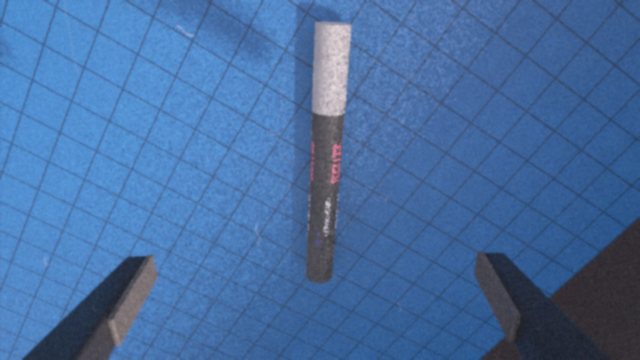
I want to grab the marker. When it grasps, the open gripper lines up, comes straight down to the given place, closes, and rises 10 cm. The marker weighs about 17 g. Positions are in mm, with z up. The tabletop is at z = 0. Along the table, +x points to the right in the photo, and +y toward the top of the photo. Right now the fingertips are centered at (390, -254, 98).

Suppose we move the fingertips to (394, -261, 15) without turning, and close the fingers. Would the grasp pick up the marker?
No

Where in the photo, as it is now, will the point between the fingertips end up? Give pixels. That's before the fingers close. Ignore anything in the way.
(323, 173)

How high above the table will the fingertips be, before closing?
15 mm

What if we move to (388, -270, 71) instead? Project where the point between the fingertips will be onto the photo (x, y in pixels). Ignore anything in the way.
(311, 252)

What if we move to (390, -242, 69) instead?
(315, 189)
